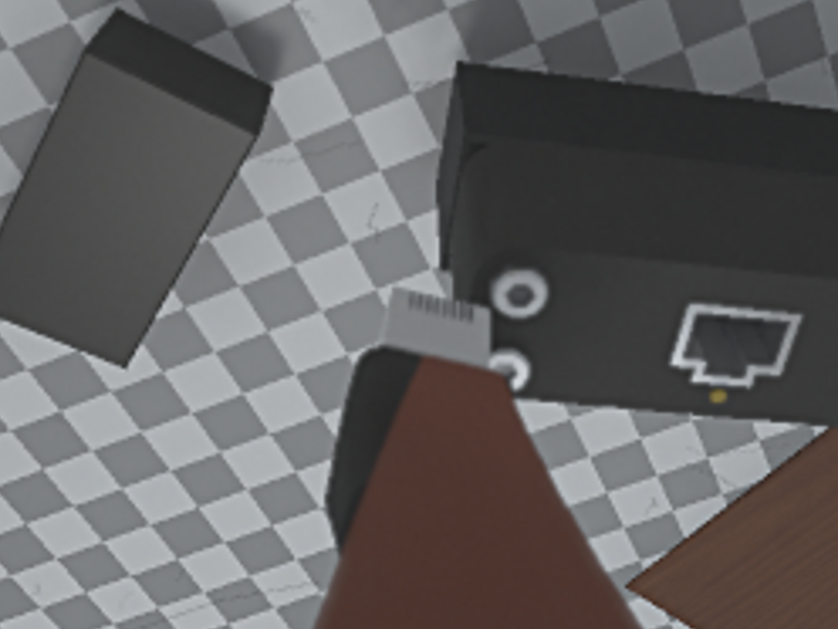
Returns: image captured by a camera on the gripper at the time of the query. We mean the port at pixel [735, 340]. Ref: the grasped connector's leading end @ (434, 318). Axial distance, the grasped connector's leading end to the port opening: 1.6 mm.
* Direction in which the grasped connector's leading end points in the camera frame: [0.02, -0.43, 0.90]
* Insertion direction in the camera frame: [-0.06, -0.44, 0.90]
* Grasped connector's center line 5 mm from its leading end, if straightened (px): (435, 345)
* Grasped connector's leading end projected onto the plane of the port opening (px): (434, 310)
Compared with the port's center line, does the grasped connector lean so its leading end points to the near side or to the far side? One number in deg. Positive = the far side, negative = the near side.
2
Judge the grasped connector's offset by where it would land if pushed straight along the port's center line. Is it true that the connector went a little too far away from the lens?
No
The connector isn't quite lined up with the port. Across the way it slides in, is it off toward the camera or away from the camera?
toward
